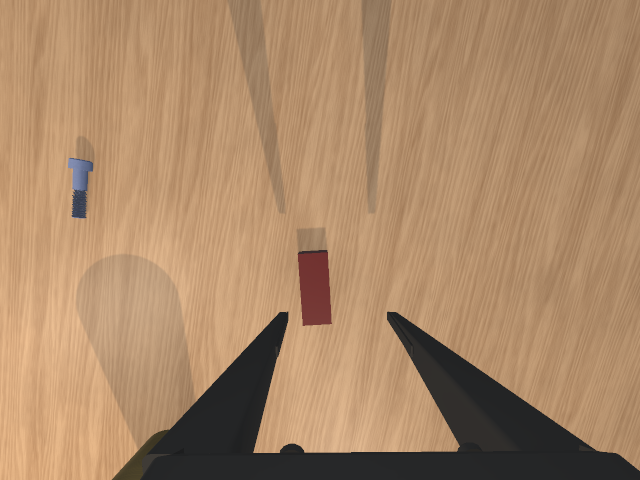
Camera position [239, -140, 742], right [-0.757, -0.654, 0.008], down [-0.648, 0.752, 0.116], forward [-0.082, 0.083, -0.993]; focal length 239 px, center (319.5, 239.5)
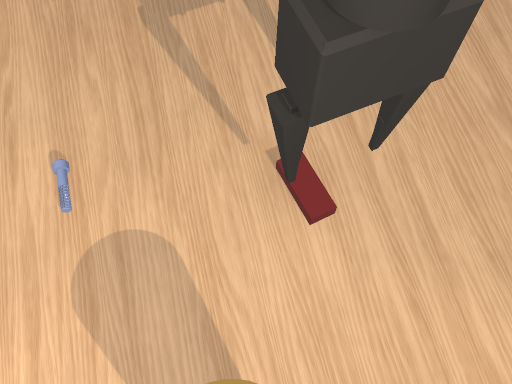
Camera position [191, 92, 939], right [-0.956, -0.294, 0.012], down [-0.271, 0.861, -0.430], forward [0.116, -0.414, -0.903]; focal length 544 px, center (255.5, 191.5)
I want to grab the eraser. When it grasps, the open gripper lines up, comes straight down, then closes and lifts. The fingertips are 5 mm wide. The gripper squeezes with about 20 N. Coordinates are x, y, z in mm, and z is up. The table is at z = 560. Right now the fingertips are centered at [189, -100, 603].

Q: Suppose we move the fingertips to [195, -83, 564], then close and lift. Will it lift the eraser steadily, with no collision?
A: Yes.
